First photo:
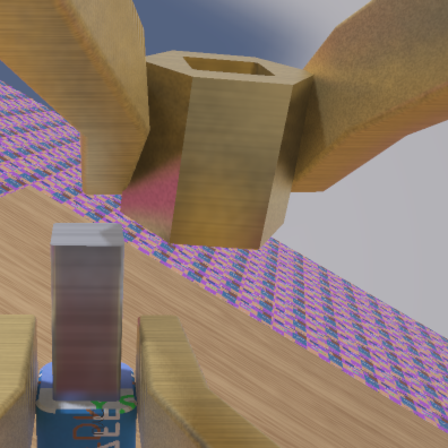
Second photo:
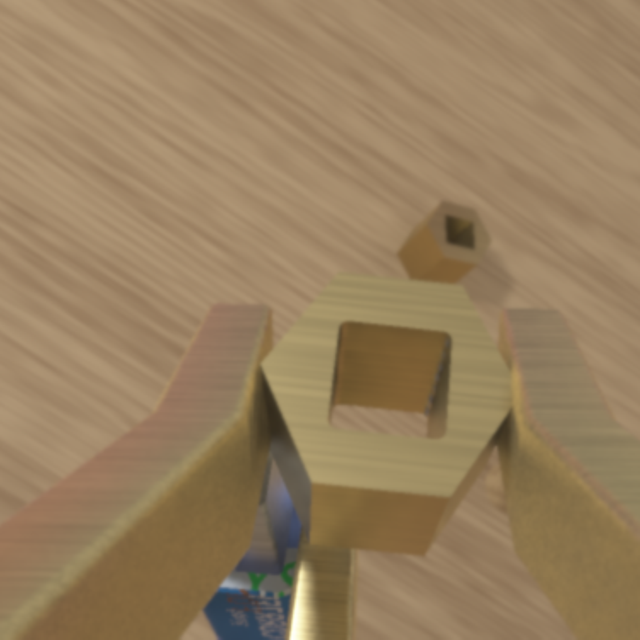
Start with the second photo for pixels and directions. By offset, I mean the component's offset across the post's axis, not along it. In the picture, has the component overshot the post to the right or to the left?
It has overshot to the right.

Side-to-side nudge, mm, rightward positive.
-20.0 mm

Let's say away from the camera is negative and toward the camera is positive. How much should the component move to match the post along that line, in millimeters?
-4.6 mm

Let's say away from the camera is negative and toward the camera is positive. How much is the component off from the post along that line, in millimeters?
+4.6 mm

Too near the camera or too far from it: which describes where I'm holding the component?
Too near the camera.

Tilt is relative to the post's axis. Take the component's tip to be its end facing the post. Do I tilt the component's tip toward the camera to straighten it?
Yes.

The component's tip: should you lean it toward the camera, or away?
toward

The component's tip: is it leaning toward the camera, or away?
away

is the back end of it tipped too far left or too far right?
right
